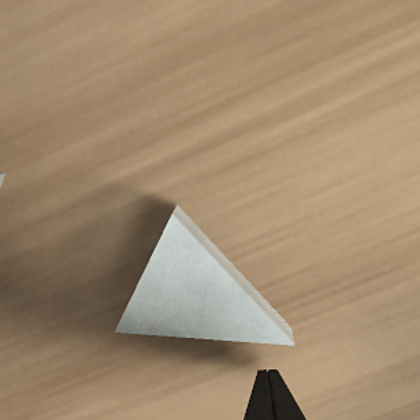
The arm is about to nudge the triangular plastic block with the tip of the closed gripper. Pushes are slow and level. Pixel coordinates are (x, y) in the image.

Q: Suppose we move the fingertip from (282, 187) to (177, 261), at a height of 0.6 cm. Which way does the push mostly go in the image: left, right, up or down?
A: left

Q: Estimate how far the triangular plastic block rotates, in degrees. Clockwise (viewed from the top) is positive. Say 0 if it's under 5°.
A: -32
